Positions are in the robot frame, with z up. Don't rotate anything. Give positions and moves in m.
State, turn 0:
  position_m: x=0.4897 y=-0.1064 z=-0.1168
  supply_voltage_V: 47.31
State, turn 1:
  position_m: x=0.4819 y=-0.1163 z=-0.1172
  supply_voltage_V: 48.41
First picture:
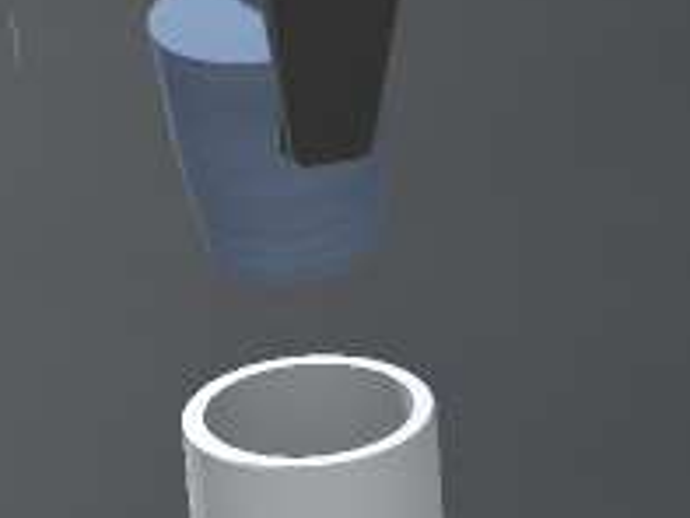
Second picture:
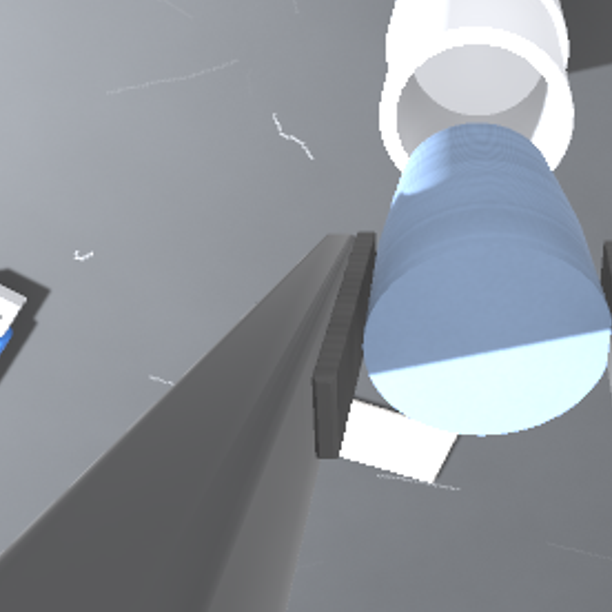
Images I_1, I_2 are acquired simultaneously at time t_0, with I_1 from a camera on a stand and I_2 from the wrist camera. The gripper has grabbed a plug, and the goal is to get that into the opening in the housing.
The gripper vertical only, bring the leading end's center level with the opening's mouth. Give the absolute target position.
x=0.4819 y=-0.1163 z=-0.1426

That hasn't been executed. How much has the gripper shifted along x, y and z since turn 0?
x=-0.0078 y=-0.0099 z=-0.0004

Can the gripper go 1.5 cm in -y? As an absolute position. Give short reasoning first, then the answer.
Now at x=0.4819 y=-0.1163 z=-0.1172
Move by x=0.0000 y=-0.0150 z=0.0000
x: 0.4819 + 0.0000 = 0.4819
y: -0.1163 - 0.0150 = -0.1313
z: -0.1172 + 0.0000 = -0.1172
Answer: x=0.4819 y=-0.1313 z=-0.1172
